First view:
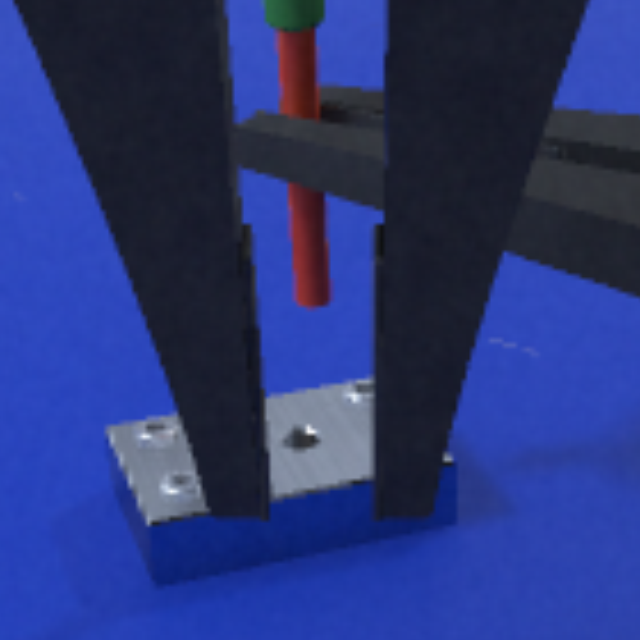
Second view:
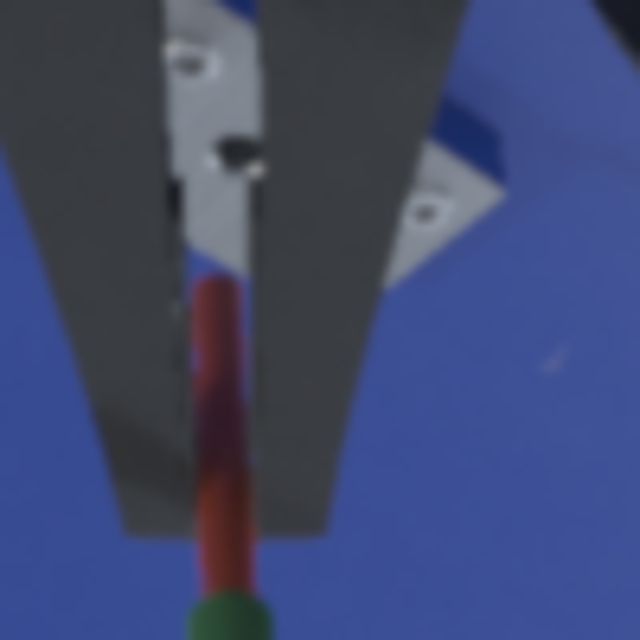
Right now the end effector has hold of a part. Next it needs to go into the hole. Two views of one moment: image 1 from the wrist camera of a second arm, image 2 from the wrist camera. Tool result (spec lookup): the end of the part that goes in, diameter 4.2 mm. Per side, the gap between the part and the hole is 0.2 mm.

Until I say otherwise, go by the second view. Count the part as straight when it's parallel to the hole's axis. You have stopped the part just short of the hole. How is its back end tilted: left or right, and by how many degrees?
Right, 3°
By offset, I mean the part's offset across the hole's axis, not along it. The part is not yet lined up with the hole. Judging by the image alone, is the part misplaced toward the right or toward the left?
Toward the left
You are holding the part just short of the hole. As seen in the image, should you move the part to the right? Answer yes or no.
Yes
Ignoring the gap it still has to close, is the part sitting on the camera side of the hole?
Yes
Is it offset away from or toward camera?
Toward
